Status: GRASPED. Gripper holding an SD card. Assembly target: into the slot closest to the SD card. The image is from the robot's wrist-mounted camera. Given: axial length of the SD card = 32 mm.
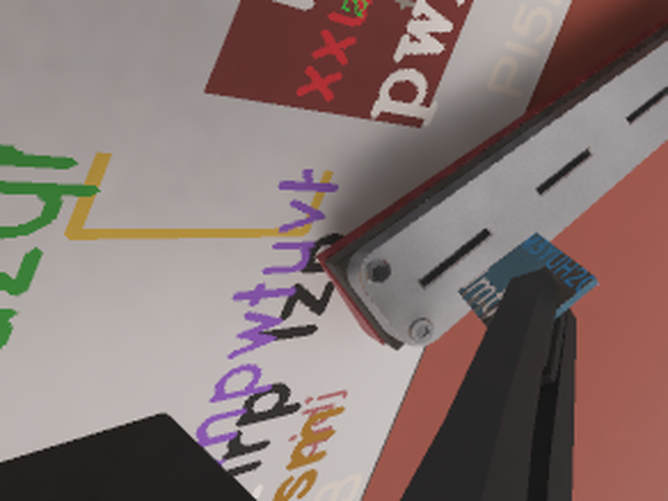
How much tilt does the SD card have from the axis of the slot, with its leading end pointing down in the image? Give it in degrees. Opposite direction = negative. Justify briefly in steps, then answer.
Leading end at (499, 263)
10 mm back along its center line: (515, 277)
If it were straight, that would be at (515, 265)
The difference has a component of 12.2 px down in the image
At about 4.24 px/mm, that's 12.2 / 4.24 = 2.9 mm
Its tail end leans asin(2.9 / 10) = 17° that way, so its leading end points up in the image
So: -17
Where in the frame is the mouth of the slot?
(457, 256)
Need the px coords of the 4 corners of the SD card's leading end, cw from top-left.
(457, 290), (536, 231), (539, 237), (461, 296)
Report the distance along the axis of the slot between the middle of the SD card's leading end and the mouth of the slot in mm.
32.6 mm
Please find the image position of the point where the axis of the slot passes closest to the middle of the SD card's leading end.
(499, 263)
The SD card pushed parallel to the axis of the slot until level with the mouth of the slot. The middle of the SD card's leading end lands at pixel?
(457, 256)
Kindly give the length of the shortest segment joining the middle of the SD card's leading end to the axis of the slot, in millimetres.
0.1 mm
